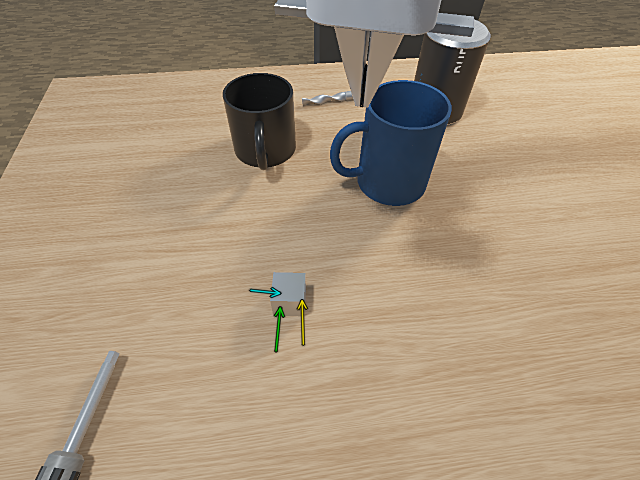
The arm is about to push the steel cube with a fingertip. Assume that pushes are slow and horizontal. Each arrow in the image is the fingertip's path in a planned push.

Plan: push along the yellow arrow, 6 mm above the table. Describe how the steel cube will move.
It slides, and turns counterclockwise by about 30° (seen from above).
